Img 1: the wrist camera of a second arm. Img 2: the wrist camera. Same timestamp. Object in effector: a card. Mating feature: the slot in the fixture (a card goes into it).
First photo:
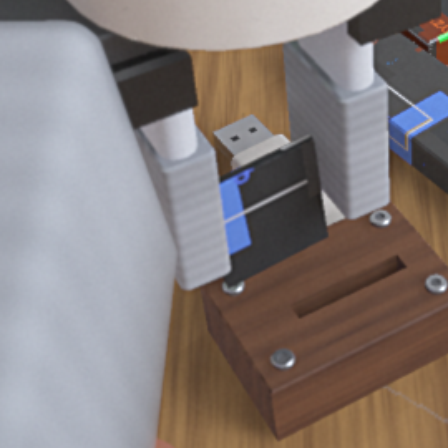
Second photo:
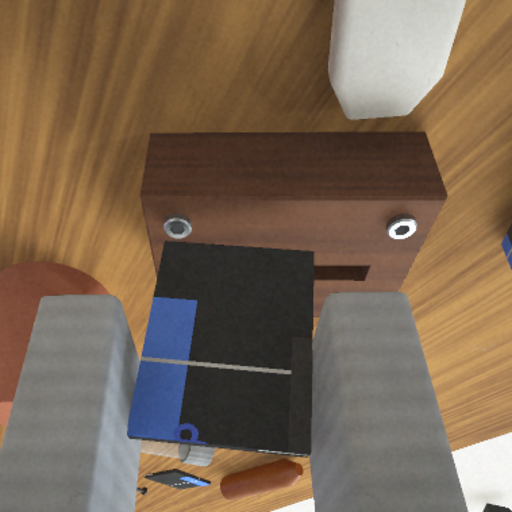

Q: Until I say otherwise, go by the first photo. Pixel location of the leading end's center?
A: [277, 259]

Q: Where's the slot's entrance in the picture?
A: [349, 285]

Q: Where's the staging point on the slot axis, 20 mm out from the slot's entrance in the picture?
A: [345, 219]

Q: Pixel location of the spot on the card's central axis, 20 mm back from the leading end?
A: [265, 201]

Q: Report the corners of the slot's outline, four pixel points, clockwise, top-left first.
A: [289, 304], [396, 254], [407, 267], [299, 318]

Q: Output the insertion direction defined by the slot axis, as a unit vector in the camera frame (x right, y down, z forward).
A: [0.02, 0.76, 0.65]

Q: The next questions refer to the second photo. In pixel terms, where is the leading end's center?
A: [238, 249]

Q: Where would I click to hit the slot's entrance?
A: [296, 272]

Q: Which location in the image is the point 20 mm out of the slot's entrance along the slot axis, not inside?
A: [304, 368]

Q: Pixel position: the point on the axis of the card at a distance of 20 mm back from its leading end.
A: [226, 362]

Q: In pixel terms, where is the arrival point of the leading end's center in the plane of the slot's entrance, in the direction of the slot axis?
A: [238, 230]

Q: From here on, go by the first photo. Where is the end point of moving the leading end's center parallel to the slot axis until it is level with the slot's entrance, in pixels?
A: [278, 273]

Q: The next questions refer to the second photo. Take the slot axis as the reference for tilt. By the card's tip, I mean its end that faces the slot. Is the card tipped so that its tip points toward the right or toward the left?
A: Its tip points toward the right.

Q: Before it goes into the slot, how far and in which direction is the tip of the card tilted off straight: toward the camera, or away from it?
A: 4° toward the camera

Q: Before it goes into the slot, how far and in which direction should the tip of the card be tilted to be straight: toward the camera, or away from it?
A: 4° away from the camera

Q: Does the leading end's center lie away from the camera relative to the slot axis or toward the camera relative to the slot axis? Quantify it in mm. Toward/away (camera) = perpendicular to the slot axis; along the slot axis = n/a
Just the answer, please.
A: 12.3 mm toward

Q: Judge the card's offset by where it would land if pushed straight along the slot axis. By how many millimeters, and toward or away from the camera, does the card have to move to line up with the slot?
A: 12.3 mm away from the camera.

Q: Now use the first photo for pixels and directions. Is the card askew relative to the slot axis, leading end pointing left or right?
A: right
